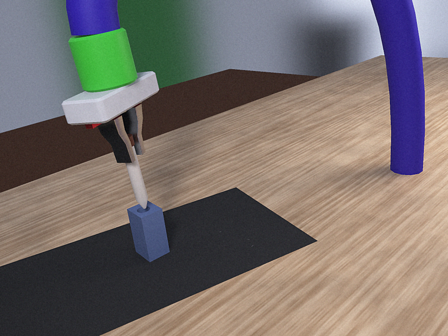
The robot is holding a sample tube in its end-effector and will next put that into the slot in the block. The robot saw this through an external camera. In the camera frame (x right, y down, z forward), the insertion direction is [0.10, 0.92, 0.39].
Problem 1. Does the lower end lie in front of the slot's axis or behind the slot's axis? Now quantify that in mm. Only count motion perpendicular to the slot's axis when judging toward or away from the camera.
Unclear from this view: probably between 2 mm in front and 10 mm behind. I'd look again from closer, or from another side.
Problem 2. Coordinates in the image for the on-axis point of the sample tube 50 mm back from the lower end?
(134, 173)
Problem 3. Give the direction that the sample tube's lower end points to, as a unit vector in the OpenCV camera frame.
[0.17, 0.90, 0.39]
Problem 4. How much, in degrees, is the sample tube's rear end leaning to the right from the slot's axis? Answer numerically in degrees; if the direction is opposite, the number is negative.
-4
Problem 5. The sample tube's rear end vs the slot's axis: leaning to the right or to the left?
Left
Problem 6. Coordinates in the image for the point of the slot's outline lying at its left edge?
(136, 210)
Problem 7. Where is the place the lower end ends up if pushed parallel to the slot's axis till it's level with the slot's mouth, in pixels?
(145, 209)
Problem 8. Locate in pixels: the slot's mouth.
(143, 209)
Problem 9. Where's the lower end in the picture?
(144, 208)
